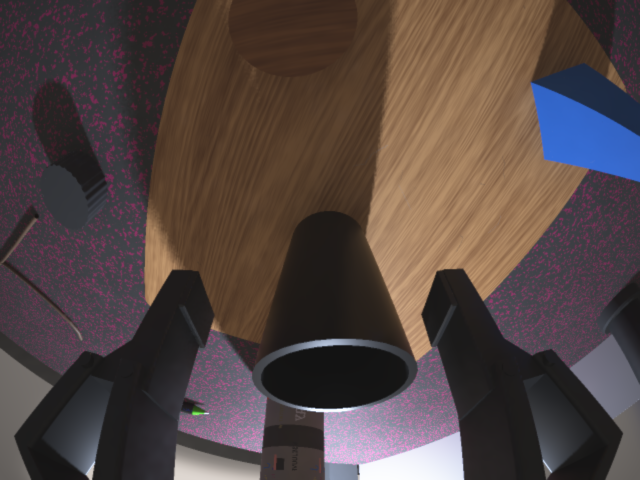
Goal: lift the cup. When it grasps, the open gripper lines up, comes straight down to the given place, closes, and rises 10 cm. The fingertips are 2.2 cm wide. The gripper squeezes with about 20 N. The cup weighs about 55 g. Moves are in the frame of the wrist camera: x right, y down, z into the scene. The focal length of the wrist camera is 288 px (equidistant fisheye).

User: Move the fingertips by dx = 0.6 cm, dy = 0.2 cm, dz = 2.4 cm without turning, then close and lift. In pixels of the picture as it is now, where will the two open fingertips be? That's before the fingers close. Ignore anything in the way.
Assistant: [241, 289] and [420, 288]

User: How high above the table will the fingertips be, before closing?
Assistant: 6.3 cm

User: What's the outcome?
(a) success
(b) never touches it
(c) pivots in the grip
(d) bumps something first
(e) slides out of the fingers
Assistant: a

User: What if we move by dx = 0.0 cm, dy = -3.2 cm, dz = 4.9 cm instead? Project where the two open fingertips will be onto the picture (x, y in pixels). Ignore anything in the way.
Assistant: [243, 214] and [393, 213]

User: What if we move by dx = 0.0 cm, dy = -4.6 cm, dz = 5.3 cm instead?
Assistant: [245, 189] and [391, 188]

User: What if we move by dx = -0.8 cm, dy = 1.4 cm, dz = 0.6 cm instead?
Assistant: [196, 325] and [398, 328]

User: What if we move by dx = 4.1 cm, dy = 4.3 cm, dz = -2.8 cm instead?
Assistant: [327, 456] and [542, 414]
